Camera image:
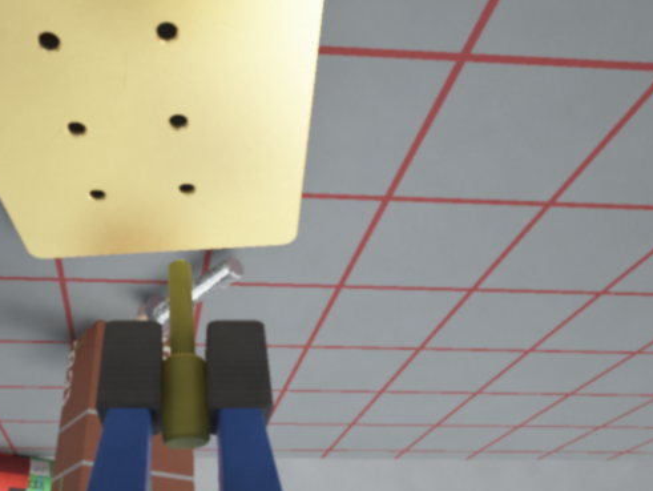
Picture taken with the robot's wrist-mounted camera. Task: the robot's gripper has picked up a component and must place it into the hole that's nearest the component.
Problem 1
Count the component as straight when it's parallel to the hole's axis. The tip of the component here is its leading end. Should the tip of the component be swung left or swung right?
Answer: It should be swung right.
